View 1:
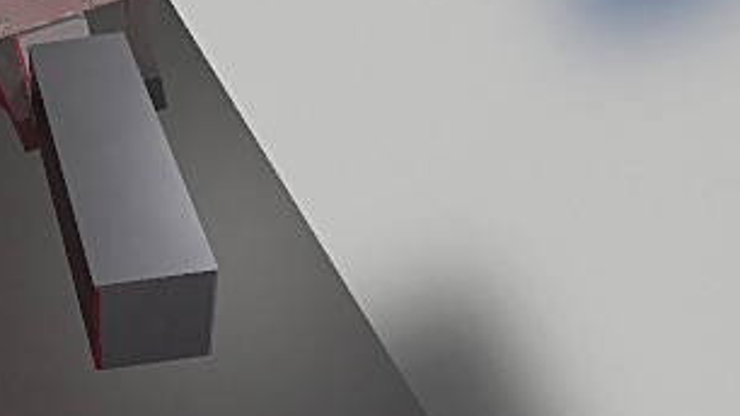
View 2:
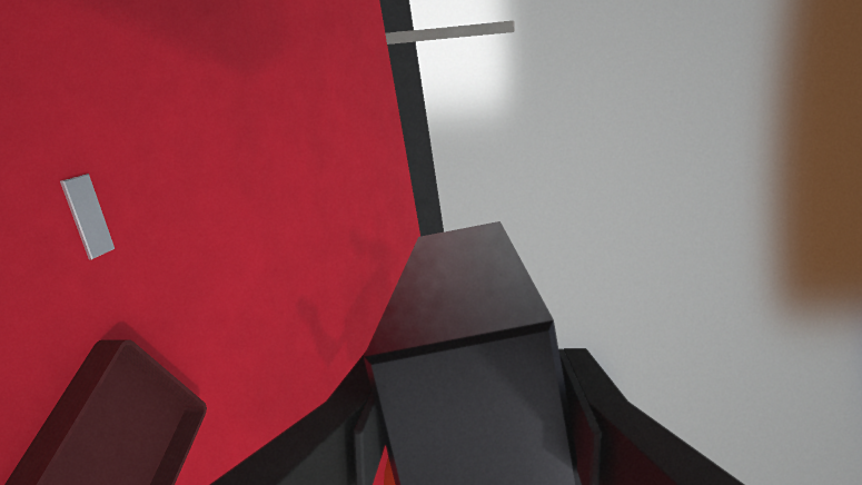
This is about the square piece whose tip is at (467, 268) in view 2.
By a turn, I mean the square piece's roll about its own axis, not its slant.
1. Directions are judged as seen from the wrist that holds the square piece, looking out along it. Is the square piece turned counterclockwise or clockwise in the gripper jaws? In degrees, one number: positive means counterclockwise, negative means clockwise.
11
